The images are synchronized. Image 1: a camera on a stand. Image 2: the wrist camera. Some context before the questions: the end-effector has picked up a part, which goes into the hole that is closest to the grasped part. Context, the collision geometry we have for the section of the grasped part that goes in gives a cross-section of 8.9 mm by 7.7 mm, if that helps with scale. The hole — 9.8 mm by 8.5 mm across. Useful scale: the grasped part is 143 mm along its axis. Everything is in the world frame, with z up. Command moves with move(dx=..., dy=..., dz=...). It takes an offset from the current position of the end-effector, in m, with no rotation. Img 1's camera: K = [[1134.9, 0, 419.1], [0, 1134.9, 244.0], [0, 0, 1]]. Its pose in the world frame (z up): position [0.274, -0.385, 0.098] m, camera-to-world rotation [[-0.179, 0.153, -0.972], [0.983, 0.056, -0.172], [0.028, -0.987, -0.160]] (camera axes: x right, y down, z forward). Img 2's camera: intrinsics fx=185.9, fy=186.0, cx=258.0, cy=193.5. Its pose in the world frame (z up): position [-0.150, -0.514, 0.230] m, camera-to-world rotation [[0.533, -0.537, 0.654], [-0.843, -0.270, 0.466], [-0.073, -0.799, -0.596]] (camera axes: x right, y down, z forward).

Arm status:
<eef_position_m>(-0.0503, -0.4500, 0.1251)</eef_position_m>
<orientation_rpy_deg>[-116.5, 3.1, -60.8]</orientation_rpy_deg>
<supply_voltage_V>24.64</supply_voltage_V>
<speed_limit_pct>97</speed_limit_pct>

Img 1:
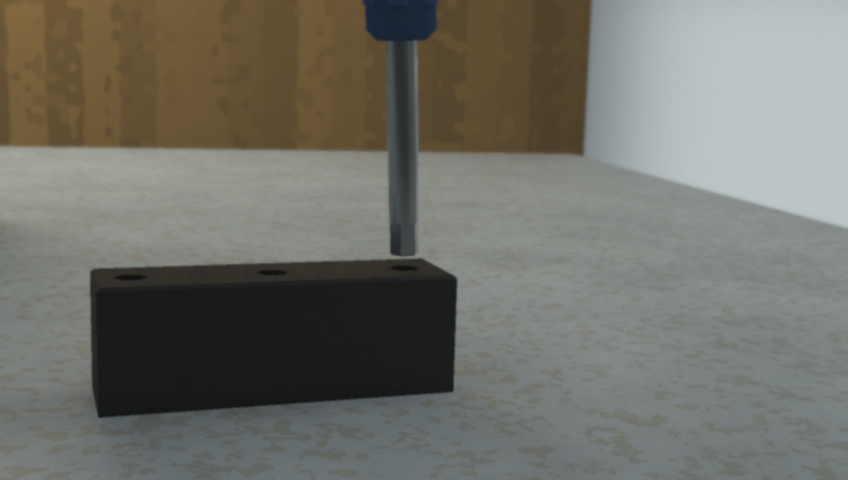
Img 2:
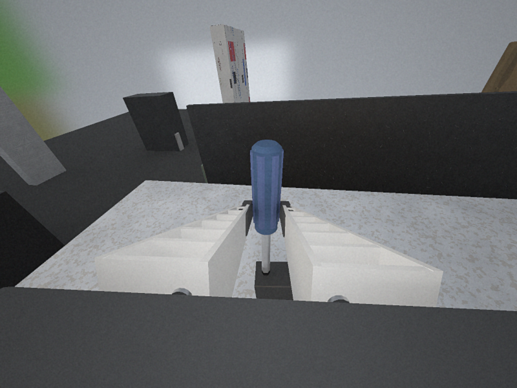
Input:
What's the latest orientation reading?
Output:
[-116.5, 3.1, -60.8]
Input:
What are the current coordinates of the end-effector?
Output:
(-0.0503, -0.4500, 0.1251)
